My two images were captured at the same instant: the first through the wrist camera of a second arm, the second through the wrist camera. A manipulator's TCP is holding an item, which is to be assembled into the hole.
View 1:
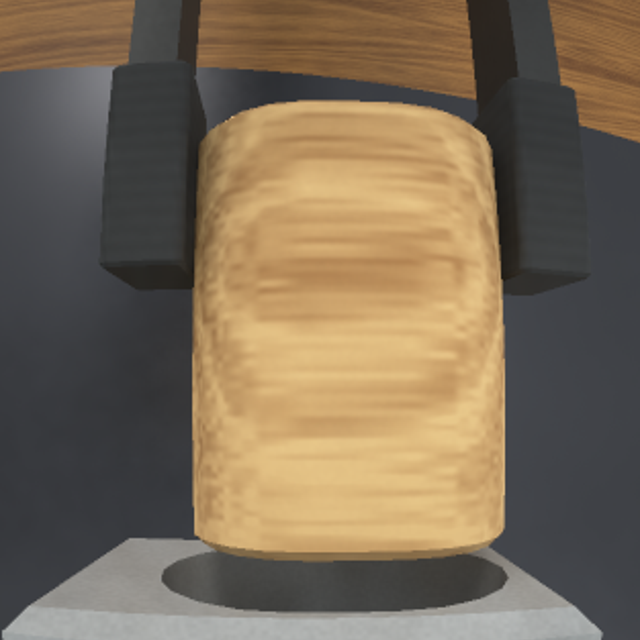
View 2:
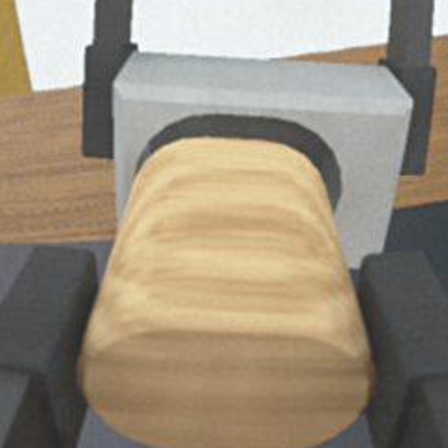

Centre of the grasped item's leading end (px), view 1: (348, 537)
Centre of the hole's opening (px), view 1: (335, 571)
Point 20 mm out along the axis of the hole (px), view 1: (335, 413)
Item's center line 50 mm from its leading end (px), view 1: (345, 155)
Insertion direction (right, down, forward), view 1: [0.00, 1.00, 0.02]
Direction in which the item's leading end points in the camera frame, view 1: [0.00, 1.00, 0.02]
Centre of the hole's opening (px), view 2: (238, 188)
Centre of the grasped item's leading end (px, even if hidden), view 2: (229, 200)
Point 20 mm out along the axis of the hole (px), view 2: (238, 244)
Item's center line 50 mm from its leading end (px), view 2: (226, 395)
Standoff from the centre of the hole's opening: 0.4 cm
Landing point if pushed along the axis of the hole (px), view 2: (229, 189)
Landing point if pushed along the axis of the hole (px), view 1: (348, 570)

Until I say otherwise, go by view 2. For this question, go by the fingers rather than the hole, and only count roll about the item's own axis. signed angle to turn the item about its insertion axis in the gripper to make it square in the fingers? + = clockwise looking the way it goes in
-2.8°

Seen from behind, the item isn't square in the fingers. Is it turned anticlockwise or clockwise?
clockwise

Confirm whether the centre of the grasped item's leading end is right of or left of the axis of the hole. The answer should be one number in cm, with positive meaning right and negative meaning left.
-0.2

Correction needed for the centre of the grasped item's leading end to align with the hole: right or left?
Right

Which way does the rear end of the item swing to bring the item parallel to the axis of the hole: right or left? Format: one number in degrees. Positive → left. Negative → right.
0.2

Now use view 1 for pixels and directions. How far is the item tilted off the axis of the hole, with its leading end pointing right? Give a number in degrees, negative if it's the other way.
0.2

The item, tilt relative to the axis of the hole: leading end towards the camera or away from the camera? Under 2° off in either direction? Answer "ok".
ok
